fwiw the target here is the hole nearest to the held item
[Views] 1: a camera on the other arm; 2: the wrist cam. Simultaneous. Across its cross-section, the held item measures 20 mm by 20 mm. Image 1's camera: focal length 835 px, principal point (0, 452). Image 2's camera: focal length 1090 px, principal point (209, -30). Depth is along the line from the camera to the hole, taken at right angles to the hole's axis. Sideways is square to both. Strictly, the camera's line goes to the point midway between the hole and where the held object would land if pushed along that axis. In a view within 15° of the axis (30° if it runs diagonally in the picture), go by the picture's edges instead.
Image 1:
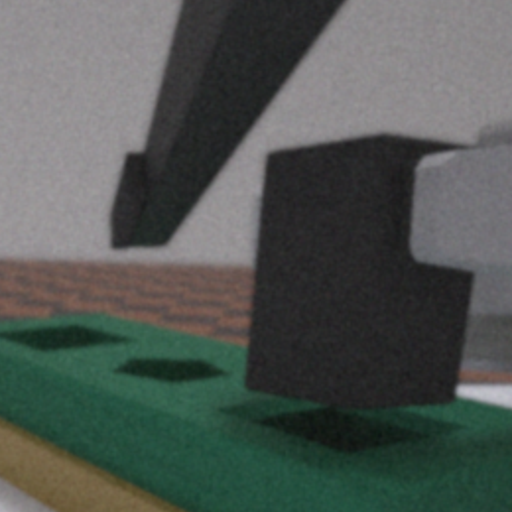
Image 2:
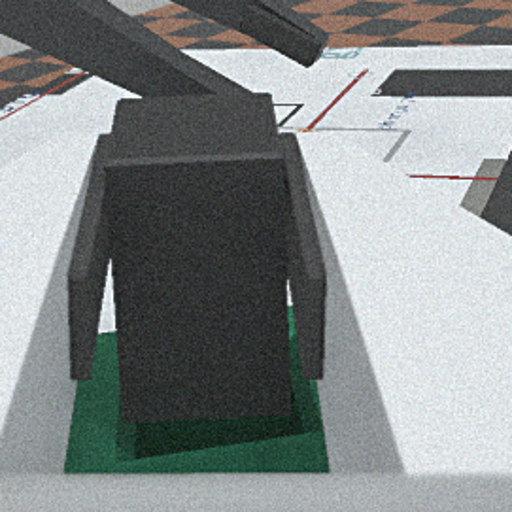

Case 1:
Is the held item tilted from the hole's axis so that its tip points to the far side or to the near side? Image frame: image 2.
far side
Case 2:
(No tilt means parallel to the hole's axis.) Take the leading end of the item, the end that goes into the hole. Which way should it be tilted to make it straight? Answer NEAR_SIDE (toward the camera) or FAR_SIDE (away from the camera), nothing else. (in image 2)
NEAR_SIDE
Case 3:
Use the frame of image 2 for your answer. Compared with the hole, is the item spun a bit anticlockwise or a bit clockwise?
clockwise
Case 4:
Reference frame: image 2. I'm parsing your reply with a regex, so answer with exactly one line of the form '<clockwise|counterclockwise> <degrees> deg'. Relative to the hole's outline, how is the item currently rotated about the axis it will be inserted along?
clockwise 3 deg
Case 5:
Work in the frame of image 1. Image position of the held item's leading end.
(345, 397)
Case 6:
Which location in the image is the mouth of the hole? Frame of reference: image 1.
(336, 417)
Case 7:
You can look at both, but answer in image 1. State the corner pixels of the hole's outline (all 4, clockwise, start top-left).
(232, 410), (328, 394), (447, 425), (345, 447)
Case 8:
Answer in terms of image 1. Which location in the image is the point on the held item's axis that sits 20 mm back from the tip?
(362, 254)
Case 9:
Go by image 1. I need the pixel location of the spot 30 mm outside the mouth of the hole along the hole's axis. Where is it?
(363, 202)
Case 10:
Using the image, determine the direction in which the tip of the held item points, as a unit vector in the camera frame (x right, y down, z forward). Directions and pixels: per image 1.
[-0.03, 0.98, 0.21]
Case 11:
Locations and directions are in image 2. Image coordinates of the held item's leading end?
(206, 371)
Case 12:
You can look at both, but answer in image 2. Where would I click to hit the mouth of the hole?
(213, 390)
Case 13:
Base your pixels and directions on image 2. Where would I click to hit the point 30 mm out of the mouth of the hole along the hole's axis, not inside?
(182, 169)
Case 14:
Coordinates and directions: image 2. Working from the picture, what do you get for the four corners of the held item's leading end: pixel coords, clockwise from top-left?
(135, 332), (275, 326), (286, 415), (127, 423)
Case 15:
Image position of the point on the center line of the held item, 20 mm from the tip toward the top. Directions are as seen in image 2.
(199, 228)
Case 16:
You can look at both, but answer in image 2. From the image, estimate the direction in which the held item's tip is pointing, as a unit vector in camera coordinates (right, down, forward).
[0.04, 0.97, 0.24]
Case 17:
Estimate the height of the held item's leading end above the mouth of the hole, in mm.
3.1 mm
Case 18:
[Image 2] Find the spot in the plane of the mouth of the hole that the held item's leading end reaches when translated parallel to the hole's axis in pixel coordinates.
(209, 393)
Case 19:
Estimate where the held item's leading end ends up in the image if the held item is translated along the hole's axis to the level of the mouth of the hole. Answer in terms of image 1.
(342, 418)
